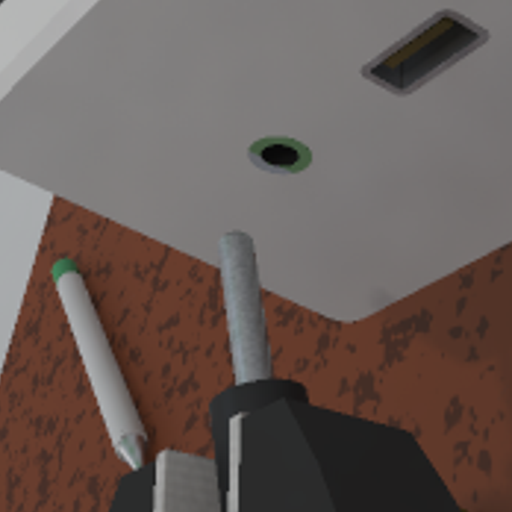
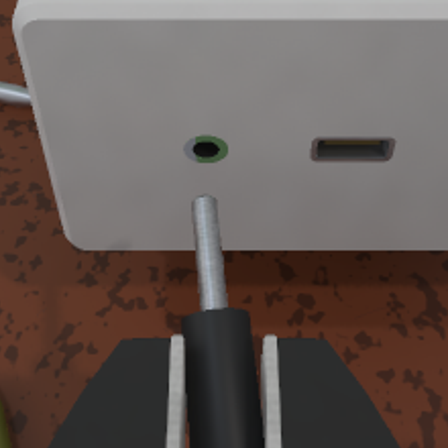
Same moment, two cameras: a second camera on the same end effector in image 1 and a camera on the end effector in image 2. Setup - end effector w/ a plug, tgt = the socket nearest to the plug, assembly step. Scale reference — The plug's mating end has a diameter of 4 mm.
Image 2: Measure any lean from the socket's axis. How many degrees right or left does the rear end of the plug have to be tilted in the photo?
7° left.
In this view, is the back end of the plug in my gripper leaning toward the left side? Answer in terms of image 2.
No
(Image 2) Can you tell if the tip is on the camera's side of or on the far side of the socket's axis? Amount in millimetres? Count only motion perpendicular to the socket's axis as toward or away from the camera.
camera's side, 5.0 mm
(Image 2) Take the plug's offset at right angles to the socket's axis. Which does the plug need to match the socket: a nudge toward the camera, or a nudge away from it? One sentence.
It needs a nudge away from the camera.
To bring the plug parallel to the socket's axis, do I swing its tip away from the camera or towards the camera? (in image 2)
away
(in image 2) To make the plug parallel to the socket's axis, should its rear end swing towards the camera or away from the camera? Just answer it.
towards
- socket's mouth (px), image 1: [280, 155]
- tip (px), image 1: [234, 237]
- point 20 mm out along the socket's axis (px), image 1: [266, 309]
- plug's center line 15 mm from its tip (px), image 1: [254, 370]
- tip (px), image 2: [203, 198]
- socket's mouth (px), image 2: [206, 149]
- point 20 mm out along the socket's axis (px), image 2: [203, 253]
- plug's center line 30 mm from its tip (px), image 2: [224, 411]
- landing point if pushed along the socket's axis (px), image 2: [205, 131]
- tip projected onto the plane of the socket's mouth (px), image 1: [246, 138]
